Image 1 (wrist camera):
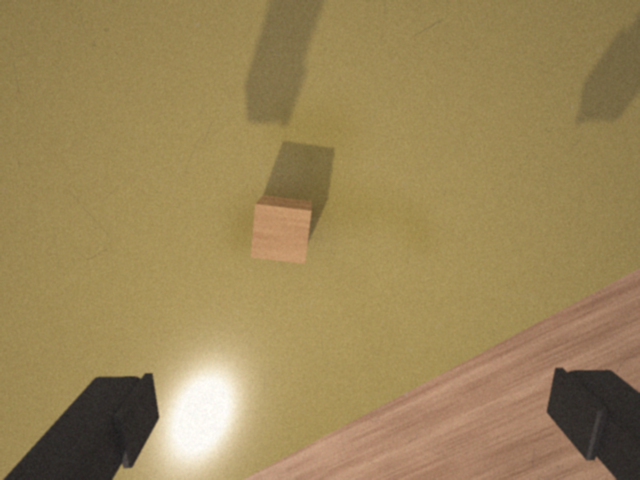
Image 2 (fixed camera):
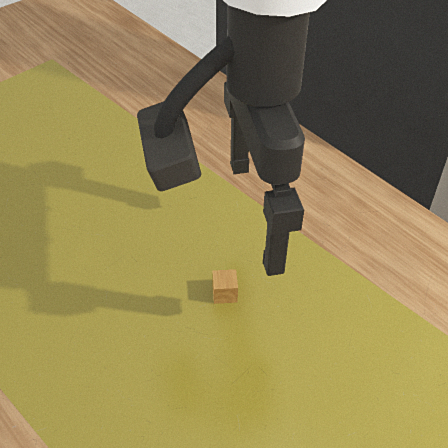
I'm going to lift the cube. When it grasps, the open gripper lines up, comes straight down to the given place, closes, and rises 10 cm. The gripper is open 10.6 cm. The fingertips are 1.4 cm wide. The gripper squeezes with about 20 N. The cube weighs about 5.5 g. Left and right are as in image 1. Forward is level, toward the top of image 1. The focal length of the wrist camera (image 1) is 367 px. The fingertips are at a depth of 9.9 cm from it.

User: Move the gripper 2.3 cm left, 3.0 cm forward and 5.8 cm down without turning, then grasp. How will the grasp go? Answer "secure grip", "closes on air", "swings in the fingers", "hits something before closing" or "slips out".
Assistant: secure grip

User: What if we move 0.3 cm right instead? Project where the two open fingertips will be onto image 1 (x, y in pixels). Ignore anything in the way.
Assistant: (168, 395) and (560, 389)

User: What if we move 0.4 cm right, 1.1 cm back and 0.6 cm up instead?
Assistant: (165, 446) and (571, 439)

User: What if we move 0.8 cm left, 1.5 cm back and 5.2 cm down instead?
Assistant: (194, 340) and (448, 337)

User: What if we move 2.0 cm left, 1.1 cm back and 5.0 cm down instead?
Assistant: (161, 334) and (420, 331)

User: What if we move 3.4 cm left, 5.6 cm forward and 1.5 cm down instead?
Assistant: (26, 179) and (426, 176)

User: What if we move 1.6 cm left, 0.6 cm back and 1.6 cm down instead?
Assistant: (128, 377) and (465, 372)

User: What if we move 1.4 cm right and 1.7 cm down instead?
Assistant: (225, 357) and (561, 353)

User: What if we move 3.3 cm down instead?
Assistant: (195, 331) and (493, 328)
